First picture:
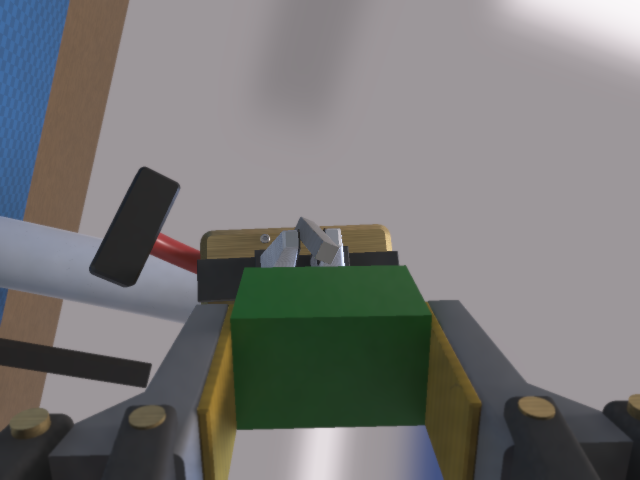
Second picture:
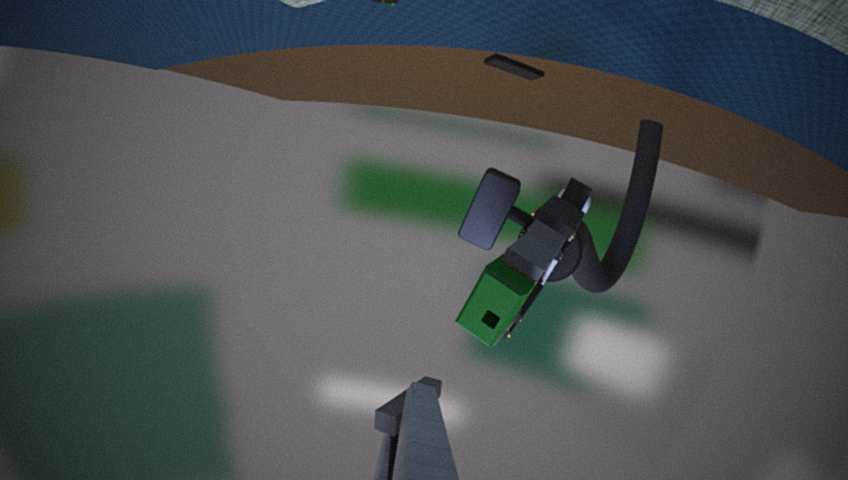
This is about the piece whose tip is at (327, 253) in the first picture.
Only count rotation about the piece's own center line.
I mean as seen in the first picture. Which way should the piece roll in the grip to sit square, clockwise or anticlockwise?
Anticlockwise
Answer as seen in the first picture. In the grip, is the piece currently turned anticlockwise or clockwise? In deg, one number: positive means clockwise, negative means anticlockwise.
27
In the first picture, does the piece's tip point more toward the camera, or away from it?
Toward
